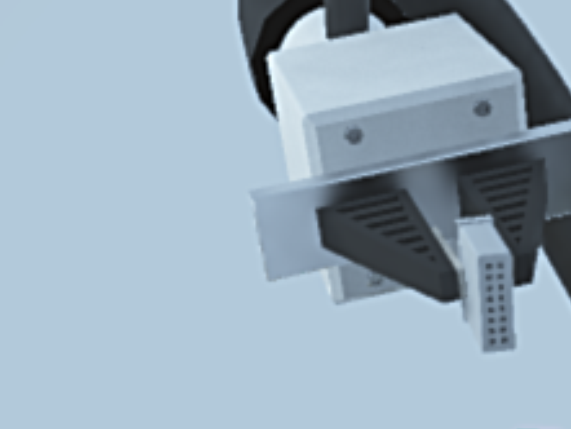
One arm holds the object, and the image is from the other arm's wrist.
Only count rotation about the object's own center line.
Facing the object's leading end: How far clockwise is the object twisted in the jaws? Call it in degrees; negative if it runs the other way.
5
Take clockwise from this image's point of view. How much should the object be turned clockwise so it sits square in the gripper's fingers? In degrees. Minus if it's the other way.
-5
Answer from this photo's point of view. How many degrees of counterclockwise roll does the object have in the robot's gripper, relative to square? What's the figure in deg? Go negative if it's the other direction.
-5
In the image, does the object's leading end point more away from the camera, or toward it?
toward
